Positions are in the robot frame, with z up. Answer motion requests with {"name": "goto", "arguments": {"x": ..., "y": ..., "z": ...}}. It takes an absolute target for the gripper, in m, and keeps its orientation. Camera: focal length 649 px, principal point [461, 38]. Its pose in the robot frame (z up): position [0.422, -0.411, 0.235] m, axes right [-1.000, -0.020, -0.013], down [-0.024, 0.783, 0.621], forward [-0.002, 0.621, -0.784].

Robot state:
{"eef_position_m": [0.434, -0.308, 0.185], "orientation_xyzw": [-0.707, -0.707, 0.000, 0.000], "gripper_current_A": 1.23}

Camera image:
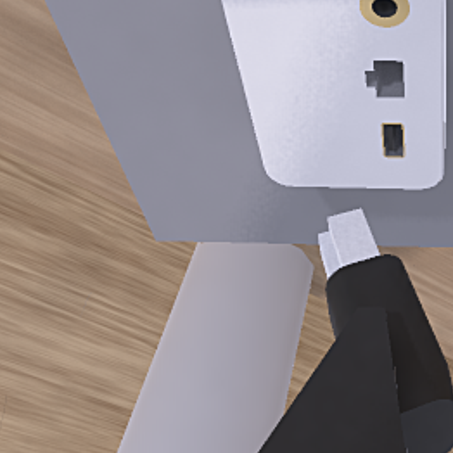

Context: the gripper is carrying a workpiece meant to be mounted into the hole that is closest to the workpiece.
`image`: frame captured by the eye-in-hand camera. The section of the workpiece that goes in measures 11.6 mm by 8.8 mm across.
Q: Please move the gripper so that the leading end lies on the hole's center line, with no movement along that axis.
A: {"name": "goto", "arguments": {"x": 0.430, "y": -0.310, "z": 0.185}}
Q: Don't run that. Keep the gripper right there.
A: {"name": "goto", "arguments": {"x": 0.434, "y": -0.308, "z": 0.185}}
